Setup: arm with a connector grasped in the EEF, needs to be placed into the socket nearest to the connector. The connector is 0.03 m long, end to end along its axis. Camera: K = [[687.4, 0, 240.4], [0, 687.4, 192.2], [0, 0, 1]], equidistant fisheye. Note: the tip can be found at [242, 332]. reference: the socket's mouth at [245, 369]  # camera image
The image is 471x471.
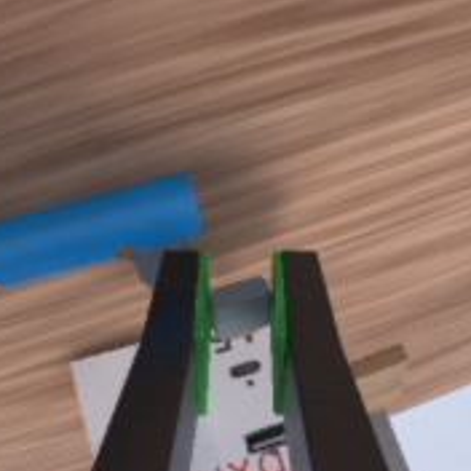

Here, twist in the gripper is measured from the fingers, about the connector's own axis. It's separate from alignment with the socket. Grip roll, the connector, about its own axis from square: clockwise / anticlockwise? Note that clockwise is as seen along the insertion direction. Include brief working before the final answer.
Across its tip, its midline runs from [226, 337] to [258, 328]
Square in the fingers, that would run from [225, 332] to [258, 332]
So it's rolled about 16° anticlockwise
Final answer: anticlockwise
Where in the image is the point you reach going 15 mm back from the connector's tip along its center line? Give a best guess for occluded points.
[240, 314]
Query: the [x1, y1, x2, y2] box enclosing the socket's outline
[229, 360, 260, 377]
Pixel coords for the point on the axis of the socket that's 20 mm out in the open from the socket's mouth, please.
[245, 346]
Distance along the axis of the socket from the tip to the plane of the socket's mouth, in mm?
Hard to tell from this far: probably 16 to 36 mm. A closer look would settle it.
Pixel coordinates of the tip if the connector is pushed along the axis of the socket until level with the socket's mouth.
[242, 362]
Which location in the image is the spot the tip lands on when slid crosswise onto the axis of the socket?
[246, 340]
